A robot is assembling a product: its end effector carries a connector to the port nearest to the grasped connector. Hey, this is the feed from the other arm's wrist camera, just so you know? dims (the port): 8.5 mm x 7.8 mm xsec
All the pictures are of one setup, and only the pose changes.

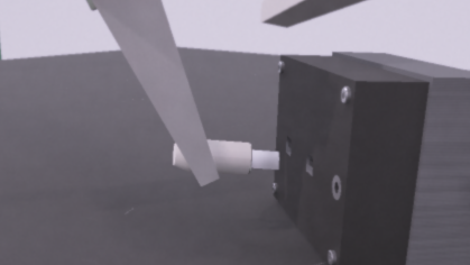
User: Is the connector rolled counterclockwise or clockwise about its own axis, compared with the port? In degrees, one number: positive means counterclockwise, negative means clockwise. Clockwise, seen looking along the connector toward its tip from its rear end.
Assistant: 16
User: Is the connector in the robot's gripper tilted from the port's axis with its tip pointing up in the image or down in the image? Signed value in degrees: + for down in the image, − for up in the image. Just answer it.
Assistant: 5
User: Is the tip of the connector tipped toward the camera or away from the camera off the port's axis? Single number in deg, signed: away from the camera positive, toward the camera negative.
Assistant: 0

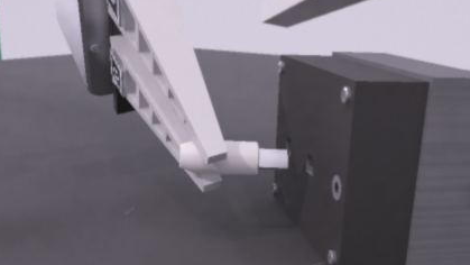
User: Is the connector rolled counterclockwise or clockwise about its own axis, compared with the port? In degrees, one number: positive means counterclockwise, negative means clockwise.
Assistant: 22
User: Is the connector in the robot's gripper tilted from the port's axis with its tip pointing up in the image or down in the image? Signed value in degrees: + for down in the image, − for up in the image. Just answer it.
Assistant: 3
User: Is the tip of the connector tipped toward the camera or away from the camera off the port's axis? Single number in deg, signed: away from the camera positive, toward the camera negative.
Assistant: -3

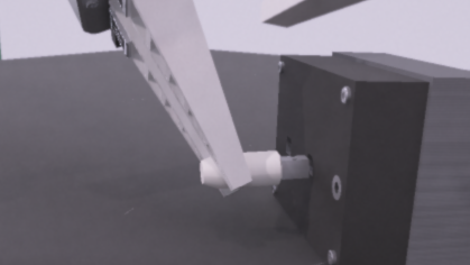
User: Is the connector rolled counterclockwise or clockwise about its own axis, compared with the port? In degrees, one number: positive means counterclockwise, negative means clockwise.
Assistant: -2
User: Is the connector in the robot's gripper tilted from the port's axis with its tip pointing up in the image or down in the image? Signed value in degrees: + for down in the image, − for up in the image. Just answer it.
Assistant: -2
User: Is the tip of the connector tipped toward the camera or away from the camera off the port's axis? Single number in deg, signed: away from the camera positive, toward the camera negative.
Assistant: -1
